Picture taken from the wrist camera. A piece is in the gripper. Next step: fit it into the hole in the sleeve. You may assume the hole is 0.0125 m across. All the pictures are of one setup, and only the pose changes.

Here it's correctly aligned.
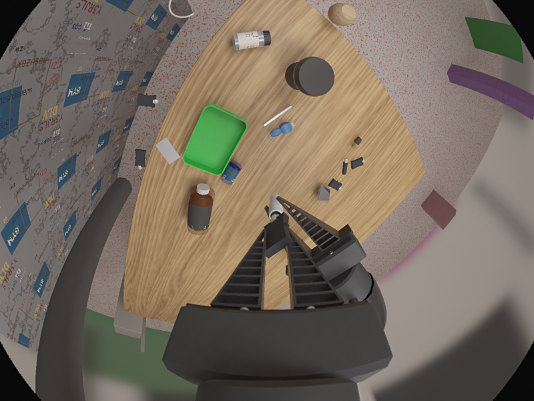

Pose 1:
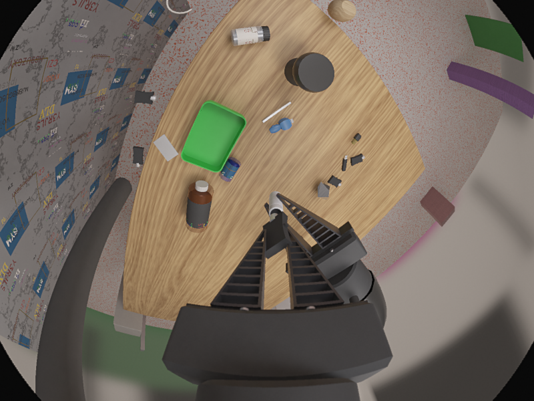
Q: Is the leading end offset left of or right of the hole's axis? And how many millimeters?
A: left, 1.7 mm
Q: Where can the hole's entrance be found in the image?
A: [276, 213]
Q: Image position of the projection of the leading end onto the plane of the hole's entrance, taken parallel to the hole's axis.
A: [274, 215]
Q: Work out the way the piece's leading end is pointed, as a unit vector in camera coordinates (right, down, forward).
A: [0.00, -0.48, 0.88]

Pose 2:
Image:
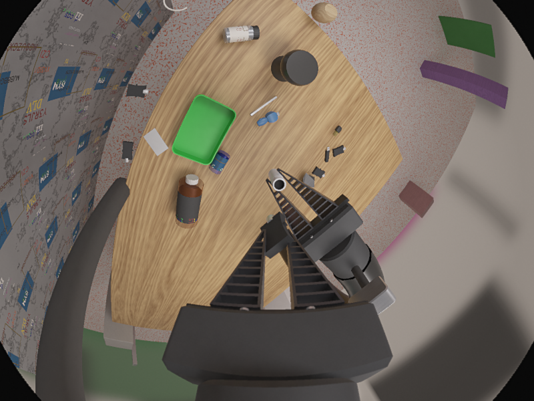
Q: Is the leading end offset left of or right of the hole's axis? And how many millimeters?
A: left, 20.9 mm
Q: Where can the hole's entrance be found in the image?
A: [279, 184]
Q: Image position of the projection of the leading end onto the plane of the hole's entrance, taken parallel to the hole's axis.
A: [268, 207]
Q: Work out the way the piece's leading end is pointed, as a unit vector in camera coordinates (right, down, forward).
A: [-0.11, -0.42, 0.90]

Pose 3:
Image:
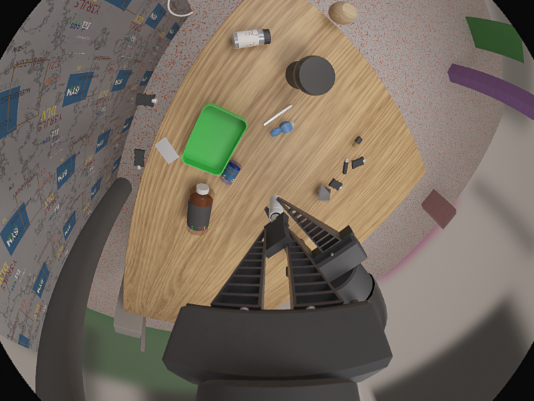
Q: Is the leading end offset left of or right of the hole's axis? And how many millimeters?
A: left, 0.2 mm
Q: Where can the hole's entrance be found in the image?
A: [276, 217]
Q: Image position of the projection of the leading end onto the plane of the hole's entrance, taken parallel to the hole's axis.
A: [276, 217]
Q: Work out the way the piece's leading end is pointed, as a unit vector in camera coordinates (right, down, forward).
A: [0.03, -0.44, 0.90]

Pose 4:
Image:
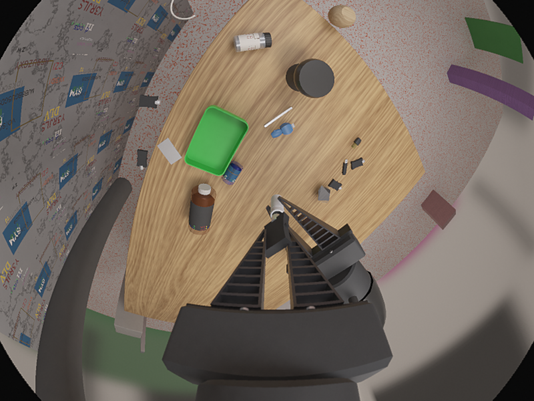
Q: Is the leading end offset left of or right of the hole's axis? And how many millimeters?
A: left, 1.0 mm
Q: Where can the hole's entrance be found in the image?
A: [277, 215]
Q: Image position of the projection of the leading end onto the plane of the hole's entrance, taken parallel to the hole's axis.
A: [276, 213]
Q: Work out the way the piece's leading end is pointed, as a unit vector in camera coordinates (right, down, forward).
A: [0.05, -0.45, 0.89]

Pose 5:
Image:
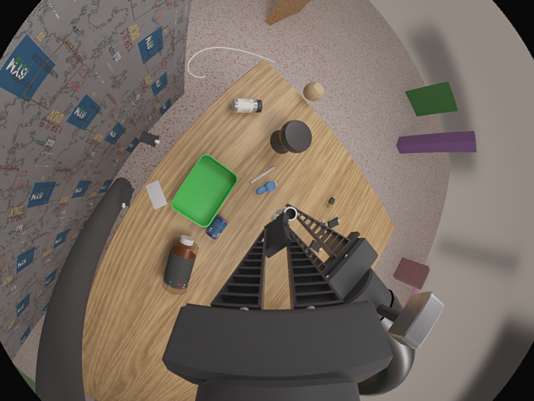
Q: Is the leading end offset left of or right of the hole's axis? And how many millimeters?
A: left, 16.9 mm
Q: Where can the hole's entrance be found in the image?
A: [290, 213]
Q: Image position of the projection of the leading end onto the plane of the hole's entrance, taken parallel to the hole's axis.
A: [275, 218]
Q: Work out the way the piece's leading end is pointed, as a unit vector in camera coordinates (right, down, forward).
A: [0.03, -0.43, 0.90]

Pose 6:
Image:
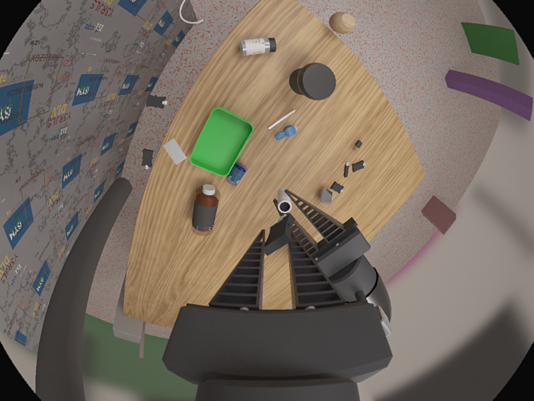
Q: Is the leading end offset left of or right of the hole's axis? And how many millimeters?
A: left, 3.3 mm
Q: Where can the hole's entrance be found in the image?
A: [284, 206]
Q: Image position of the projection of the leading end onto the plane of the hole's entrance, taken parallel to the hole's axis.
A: [282, 212]
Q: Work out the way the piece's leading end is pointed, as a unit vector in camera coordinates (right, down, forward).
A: [0.21, -0.34, 0.92]

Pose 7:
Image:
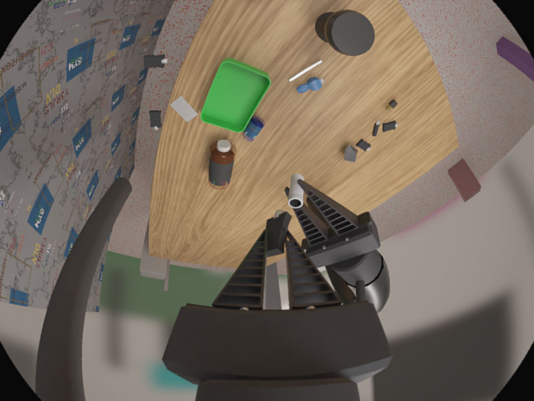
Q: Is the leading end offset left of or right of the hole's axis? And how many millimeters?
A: left, 14.2 mm
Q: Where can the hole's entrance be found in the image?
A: [295, 203]
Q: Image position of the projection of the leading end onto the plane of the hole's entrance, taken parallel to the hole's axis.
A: [281, 205]
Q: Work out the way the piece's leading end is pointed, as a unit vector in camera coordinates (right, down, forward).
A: [0.24, -0.70, 0.67]
